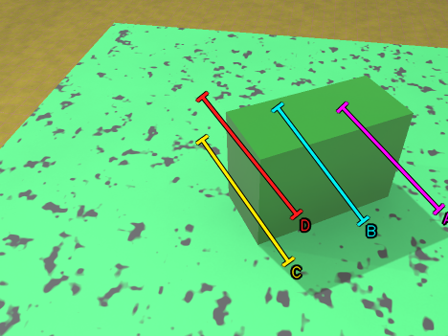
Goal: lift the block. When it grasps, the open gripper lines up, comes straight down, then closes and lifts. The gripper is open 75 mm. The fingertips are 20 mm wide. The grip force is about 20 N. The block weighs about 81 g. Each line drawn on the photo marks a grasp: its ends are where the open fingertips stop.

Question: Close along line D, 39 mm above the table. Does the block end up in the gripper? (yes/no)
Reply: yes
